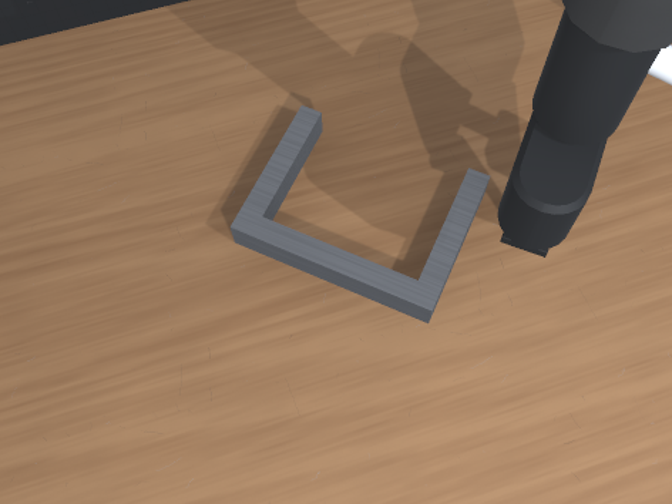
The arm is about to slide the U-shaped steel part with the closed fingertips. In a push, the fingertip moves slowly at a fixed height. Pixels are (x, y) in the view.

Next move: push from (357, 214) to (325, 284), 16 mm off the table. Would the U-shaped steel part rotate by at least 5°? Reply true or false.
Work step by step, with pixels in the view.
In the view, it goes mostly down.
The center of mass is at (352, 228). Projected to the push's height, it's at (352, 223).
The push's line passes through the center of mass.
Pushing down, through the center of mass, slides it with almost no turn.
Answer: false
